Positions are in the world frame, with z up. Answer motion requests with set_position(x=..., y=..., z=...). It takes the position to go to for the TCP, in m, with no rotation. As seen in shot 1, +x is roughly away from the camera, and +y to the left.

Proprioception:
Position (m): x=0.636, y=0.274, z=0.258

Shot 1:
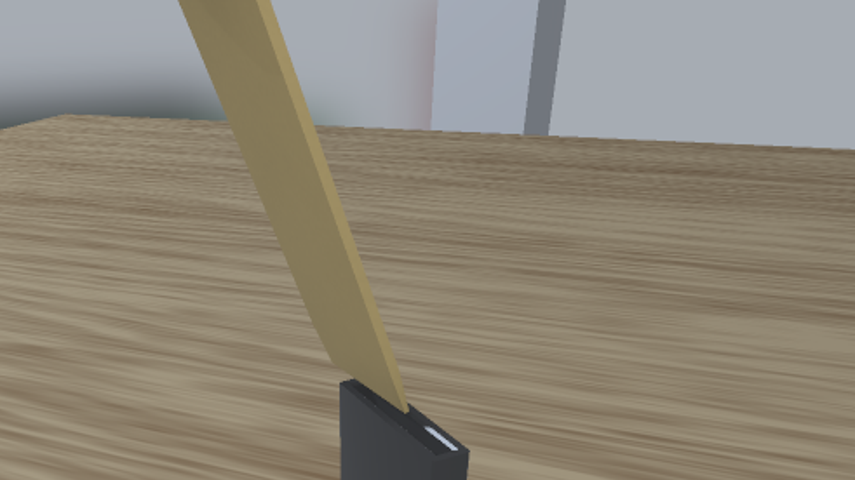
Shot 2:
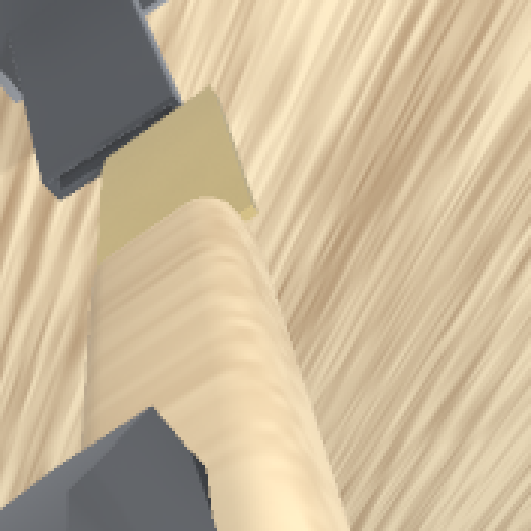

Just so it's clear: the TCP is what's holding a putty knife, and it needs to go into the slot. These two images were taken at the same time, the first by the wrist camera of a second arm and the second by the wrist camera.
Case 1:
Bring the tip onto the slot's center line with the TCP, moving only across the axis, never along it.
set_position(x=0.628, y=0.269, z=0.258)
